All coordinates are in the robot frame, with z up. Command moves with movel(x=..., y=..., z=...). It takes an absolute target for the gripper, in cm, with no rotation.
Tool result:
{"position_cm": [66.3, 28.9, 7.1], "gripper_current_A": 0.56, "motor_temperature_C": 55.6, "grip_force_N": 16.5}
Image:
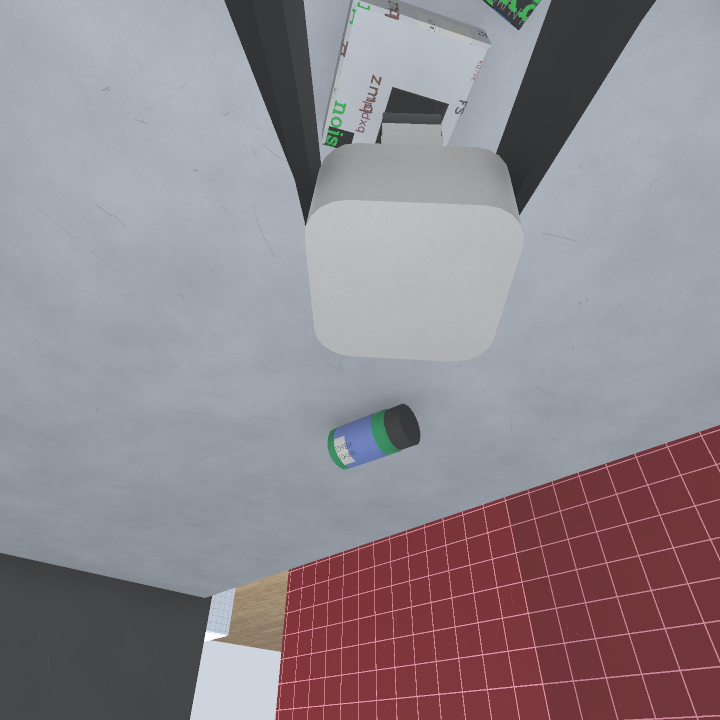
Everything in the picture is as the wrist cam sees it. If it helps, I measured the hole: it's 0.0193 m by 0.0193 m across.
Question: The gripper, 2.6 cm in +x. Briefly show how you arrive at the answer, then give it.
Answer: Now at [66.3, 28.9, 7.1]
Move by [2.6, 0.0, 0.0]
x: 66.3 + 2.6 = 68.9
y: 28.9 + 0.0 = 28.9
z: 7.1 + 0.0 = 7.1
Final answer: movel(x=68.9, y=28.9, z=7.1)
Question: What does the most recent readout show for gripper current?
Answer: 0.56 A
